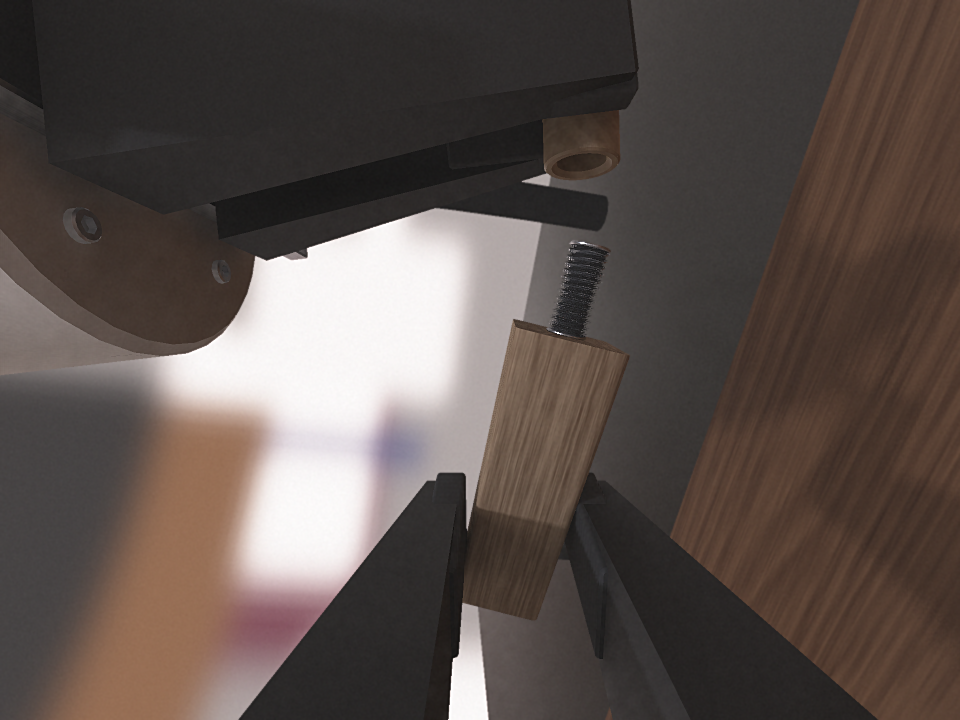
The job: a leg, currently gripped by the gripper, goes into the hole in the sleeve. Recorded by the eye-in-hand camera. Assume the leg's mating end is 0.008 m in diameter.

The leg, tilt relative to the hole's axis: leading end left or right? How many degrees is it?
Right, 17.0°
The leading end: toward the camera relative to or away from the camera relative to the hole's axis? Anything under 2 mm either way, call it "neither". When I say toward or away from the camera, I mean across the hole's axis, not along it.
Away
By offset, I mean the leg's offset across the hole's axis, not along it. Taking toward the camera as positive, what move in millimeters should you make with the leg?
4.4 mm
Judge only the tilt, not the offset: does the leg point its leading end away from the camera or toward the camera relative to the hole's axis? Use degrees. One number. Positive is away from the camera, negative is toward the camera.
-6.4
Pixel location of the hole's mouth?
(581, 166)
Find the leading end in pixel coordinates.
(590, 245)
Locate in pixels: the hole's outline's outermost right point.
(606, 163)
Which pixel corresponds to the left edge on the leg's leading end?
(570, 240)
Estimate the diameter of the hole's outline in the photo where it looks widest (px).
50 px
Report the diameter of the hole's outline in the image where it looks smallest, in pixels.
20 px
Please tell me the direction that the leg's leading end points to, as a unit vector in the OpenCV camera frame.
[0.24, -0.96, -0.16]
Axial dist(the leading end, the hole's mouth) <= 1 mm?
No
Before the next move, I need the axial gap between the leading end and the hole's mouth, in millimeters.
13.1 mm
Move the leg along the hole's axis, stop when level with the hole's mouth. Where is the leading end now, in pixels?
(588, 175)
